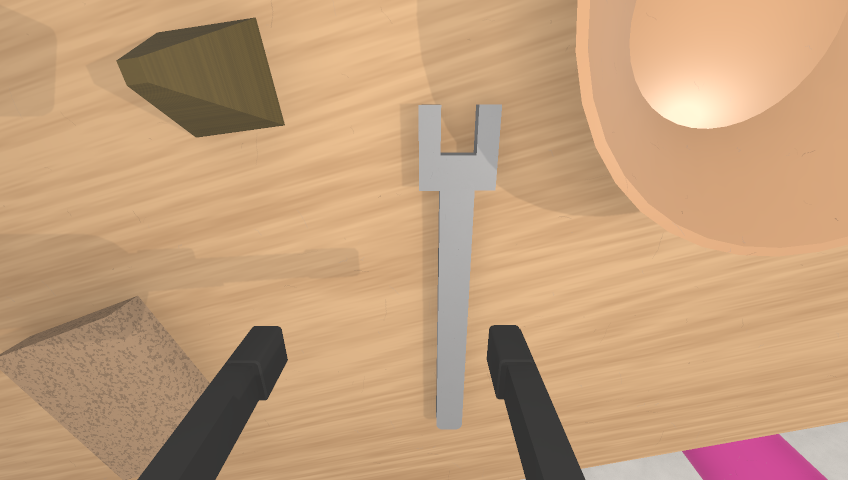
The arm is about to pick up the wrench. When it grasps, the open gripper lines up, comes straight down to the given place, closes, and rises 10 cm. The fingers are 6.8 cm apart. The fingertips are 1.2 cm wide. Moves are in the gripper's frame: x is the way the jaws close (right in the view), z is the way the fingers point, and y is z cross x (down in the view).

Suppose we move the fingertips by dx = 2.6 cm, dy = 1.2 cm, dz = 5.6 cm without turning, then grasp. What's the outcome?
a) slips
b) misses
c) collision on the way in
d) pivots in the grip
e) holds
b
